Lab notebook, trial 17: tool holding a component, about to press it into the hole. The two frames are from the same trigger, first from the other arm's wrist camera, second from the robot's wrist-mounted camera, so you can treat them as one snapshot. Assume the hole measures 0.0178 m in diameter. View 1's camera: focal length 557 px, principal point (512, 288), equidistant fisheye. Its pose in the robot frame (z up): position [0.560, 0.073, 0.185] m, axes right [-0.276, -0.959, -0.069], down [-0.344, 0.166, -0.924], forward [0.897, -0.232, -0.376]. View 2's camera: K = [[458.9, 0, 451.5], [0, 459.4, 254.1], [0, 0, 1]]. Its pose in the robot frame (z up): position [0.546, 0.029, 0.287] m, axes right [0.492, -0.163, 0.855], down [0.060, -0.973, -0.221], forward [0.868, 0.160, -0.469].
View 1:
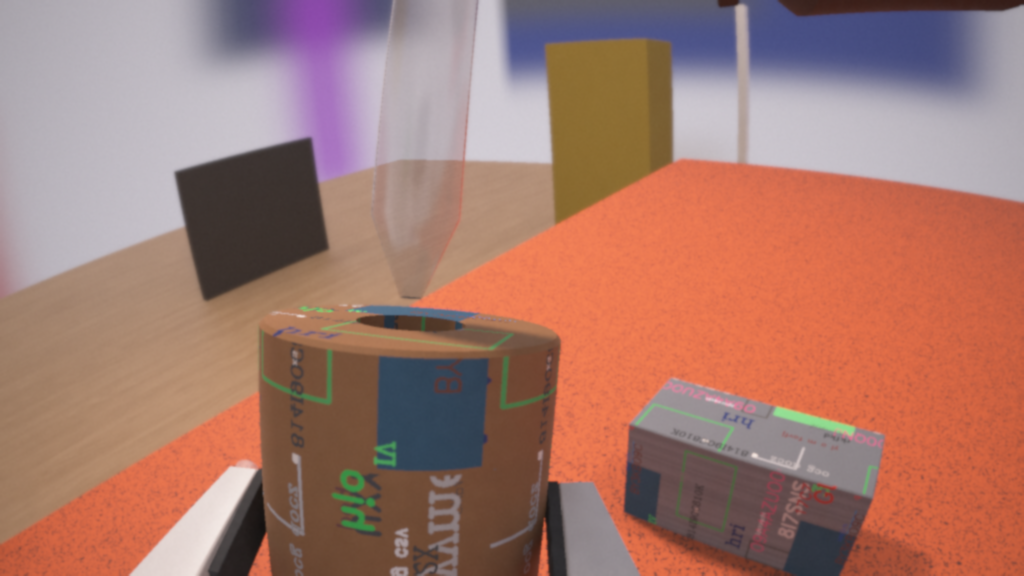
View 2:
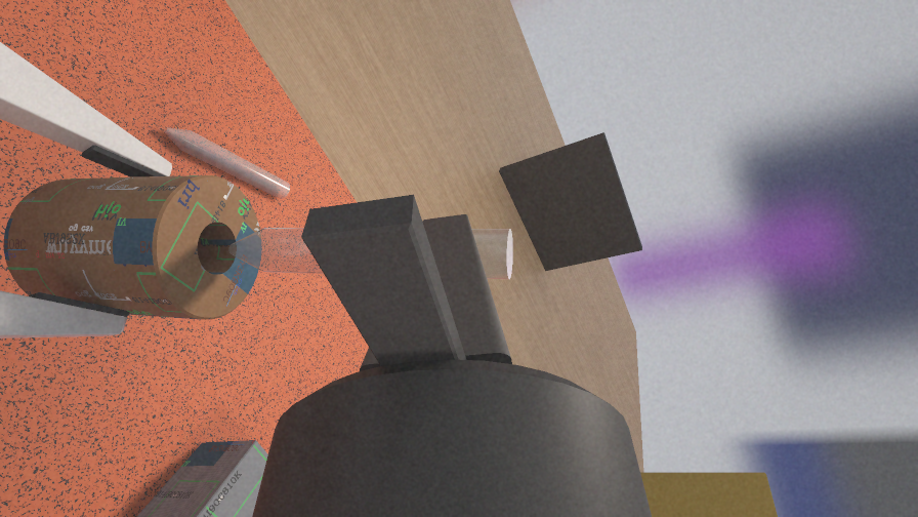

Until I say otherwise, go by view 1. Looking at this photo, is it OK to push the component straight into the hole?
Not yet. Shift the component 2.6 mm closer to the camera. Then guide it straight in.
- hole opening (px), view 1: (411, 322)
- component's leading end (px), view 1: (410, 297)
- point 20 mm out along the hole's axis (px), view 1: (419, 197)
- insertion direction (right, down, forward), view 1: [-0.07, 1.00, 0.07]
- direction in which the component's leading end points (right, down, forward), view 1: [-0.07, 1.00, 0.07]
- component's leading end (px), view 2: (232, 249)
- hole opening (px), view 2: (218, 248)
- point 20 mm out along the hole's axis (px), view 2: (269, 249)
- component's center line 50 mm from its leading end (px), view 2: (368, 251)
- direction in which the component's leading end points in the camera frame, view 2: [-0.97, -0.02, 0.25]
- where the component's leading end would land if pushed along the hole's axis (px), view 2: (223, 249)
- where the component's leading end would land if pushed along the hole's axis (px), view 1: (409, 320)
